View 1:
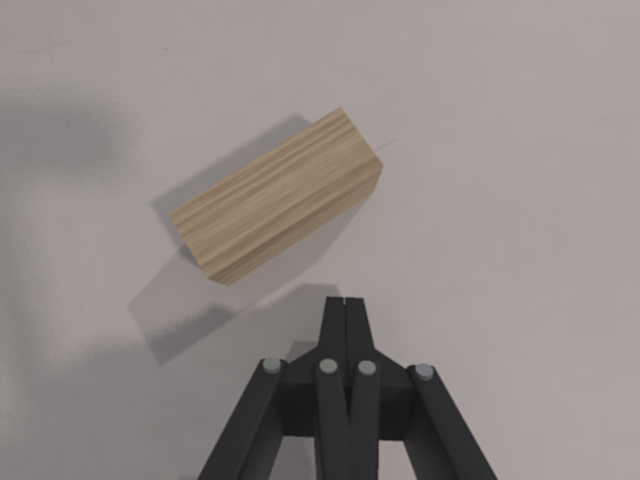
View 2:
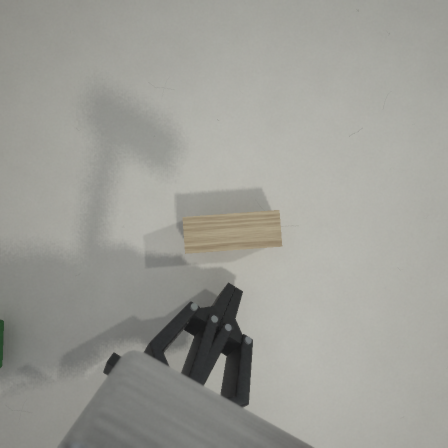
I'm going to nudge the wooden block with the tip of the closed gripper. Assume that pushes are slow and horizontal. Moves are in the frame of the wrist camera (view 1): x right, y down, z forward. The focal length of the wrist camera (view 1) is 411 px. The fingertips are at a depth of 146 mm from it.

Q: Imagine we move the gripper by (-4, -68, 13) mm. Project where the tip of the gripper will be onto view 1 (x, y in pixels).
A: (331, 140)

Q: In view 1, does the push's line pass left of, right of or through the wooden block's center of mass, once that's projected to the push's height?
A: Right of it

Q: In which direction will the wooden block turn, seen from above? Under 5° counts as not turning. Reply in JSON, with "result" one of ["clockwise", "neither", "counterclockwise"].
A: {"result": "counterclockwise"}
